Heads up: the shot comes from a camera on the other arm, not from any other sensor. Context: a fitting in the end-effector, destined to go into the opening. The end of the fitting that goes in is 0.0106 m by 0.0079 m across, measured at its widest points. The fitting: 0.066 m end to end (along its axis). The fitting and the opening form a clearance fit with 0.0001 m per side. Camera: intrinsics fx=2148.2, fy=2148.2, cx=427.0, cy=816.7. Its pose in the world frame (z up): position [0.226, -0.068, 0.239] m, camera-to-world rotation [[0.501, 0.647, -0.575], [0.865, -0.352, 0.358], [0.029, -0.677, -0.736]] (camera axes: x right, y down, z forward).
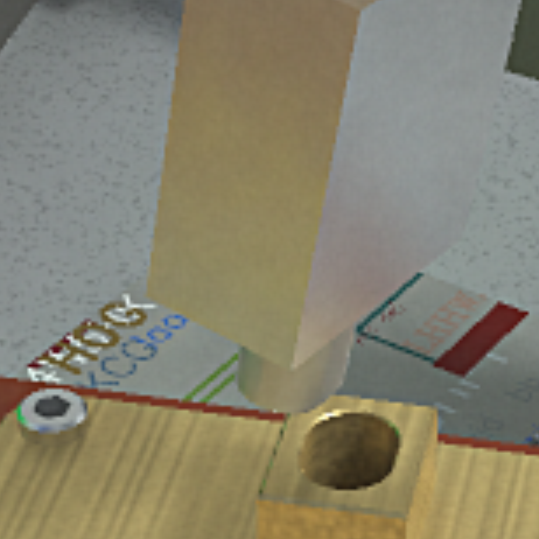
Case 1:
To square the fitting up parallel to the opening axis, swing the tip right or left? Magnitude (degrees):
10 degrees right

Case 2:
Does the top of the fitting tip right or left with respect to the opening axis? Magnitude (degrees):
10 degrees right

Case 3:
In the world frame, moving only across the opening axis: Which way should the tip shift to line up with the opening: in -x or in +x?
+x

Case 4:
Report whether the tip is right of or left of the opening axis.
left

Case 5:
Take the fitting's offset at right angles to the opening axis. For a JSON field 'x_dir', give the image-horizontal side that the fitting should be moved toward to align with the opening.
right

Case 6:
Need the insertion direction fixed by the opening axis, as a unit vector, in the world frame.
[0.00, 0.00, -1.00]

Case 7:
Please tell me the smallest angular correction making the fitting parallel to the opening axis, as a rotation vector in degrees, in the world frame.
[10, -3, 0]

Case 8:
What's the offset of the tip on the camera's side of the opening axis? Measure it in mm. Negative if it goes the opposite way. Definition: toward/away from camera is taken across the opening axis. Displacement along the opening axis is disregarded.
-0.9

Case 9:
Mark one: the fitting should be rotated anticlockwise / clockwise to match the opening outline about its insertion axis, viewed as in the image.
anticlockwise

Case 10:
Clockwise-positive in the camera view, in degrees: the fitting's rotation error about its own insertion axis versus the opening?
20°

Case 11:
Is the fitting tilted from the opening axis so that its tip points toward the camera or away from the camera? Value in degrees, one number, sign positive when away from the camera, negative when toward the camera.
-2

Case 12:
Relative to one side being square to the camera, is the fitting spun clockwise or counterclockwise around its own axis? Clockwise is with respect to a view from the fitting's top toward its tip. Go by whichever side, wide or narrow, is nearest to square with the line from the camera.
clockwise

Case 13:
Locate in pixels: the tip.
(289, 381)

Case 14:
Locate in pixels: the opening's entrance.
(349, 449)

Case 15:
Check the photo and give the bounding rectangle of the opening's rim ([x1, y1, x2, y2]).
[299, 411, 399, 488]

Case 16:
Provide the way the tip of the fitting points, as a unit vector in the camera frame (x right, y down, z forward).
[-0.20, 0.69, 0.70]

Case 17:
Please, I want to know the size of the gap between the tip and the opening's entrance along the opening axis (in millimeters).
6.5

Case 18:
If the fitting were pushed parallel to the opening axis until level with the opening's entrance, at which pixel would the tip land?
(290, 443)
